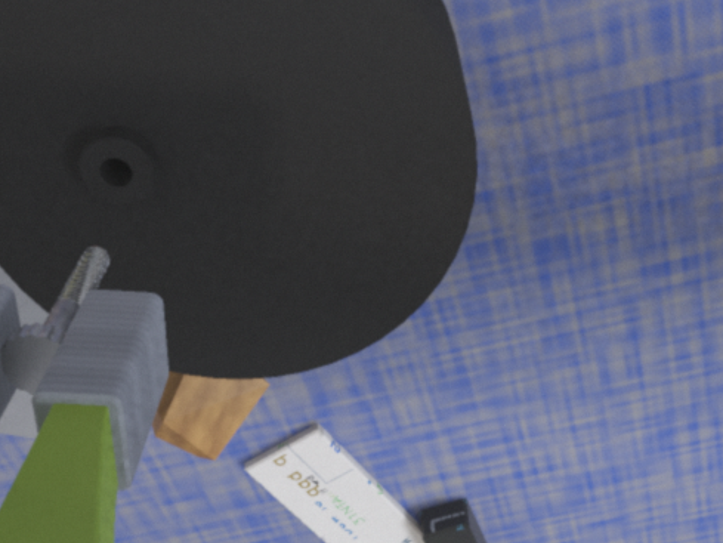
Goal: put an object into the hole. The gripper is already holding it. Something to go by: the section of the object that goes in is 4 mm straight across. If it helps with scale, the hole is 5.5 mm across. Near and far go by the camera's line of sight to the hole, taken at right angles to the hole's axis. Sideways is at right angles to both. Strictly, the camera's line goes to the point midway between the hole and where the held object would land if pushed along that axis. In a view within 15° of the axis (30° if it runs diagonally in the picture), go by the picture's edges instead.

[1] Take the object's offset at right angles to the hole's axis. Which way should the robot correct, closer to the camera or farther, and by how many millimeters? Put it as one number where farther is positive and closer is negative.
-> +2 mm

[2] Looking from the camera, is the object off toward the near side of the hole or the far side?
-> Near side

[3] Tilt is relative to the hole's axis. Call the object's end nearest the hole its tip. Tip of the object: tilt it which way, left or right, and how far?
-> 3° to the left

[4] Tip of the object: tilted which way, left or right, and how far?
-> 3° to the right

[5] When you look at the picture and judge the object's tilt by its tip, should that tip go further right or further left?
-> The tip should go further left.

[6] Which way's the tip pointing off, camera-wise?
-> Away from the camera.

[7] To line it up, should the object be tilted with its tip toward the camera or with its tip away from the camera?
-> Tilt it 2° with its tip toward the camera.

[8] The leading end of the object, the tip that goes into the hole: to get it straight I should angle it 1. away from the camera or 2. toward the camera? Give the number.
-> 2

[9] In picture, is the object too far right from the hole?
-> Yes

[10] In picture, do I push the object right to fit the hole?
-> No

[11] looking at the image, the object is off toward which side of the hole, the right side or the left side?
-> the right side
